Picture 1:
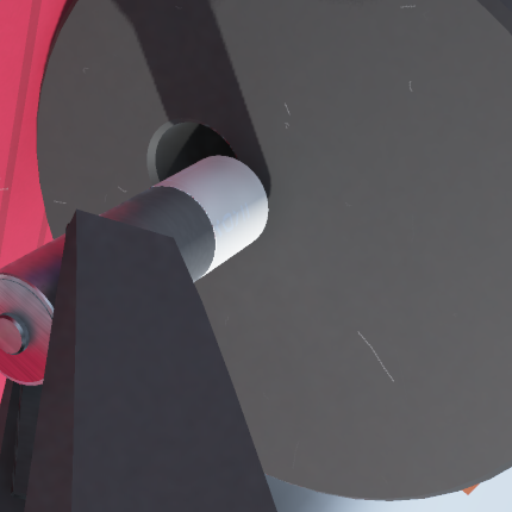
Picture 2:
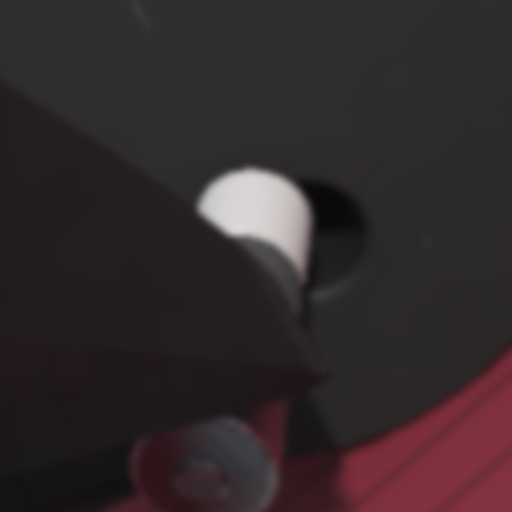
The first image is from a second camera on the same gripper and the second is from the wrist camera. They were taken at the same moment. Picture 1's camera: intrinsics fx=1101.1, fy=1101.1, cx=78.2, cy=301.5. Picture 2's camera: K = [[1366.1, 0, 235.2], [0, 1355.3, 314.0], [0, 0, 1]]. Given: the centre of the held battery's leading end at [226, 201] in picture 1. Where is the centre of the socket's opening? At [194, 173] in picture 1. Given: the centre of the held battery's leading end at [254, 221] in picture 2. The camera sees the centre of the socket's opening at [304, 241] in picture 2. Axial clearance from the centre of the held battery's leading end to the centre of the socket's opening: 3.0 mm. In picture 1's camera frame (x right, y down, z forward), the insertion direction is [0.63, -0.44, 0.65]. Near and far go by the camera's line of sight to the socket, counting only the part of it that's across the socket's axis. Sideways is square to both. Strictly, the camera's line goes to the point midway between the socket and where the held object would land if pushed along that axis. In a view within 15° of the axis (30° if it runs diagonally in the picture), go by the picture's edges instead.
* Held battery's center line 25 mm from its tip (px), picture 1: [133, 258]
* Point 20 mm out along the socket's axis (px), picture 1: [115, 224]
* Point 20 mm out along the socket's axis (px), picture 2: [308, 316]
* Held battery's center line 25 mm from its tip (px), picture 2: [232, 330]
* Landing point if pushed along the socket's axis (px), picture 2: [254, 210]
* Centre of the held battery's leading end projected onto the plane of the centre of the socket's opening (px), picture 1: [236, 193]

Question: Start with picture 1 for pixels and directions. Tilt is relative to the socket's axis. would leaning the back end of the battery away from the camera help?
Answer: yes

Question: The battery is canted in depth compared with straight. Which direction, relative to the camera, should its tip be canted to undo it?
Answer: Toward the camera

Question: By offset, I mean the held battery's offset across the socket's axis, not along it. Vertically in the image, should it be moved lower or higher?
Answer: Higher

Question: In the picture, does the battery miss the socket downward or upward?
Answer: It misses downward in the picture.

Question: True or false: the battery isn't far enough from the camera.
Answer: True

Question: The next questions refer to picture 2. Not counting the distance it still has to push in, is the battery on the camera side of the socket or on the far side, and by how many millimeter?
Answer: On the camera side, 4 mm.

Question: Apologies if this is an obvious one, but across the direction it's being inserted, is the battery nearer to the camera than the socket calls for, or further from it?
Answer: nearer
